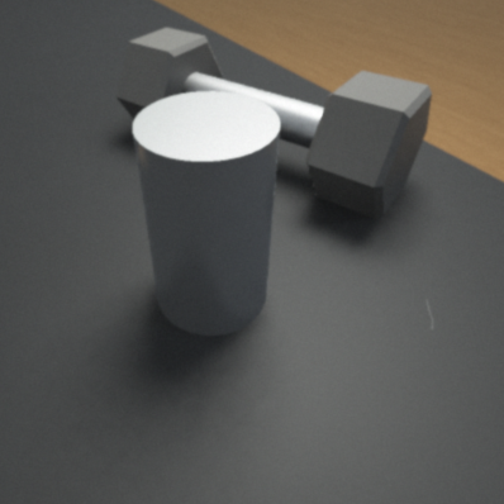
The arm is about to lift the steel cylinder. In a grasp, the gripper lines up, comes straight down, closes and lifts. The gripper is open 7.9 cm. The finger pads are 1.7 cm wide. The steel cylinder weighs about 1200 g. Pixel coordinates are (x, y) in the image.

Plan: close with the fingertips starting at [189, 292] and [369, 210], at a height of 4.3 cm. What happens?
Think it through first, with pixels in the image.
Way in: clear.
The fingers overlap it by 4.0 cm from their tips.
They meet a corner or a slope.
That's too steep for friction to hold.
Answer: It slips out as the fingers close.
